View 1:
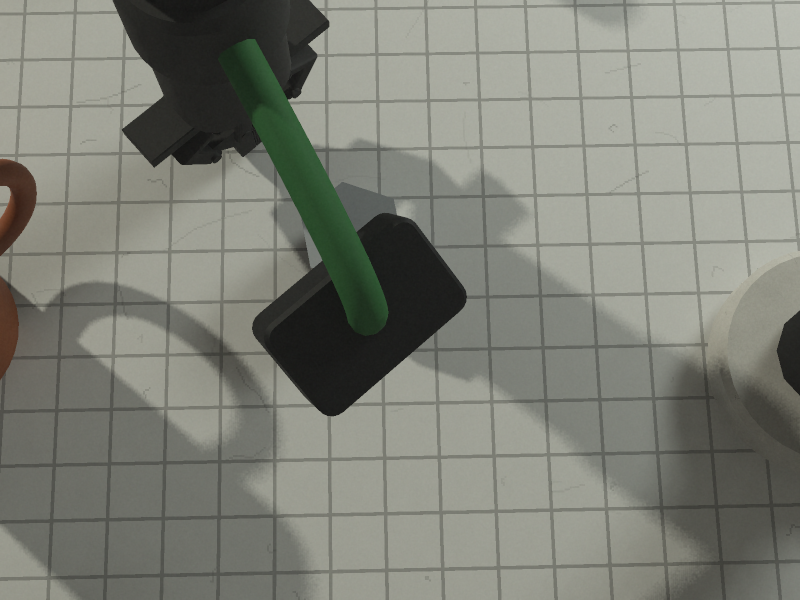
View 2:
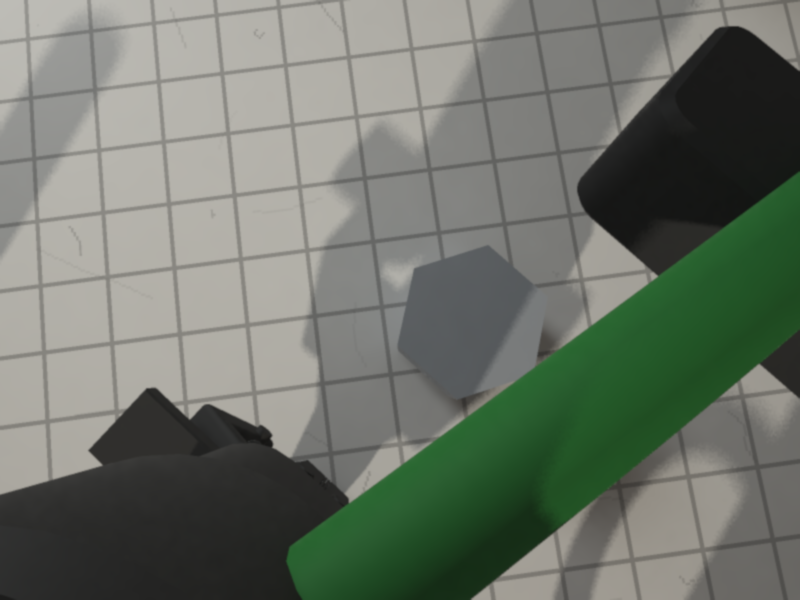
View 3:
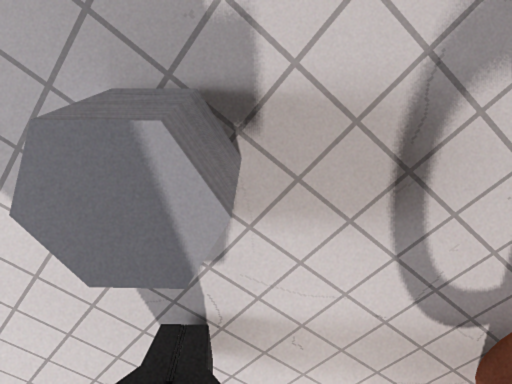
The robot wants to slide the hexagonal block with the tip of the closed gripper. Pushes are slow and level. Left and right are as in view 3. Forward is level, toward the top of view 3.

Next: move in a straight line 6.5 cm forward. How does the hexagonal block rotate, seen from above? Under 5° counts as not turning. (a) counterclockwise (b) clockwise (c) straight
c

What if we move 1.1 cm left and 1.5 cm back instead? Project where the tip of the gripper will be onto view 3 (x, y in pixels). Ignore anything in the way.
(165, 367)
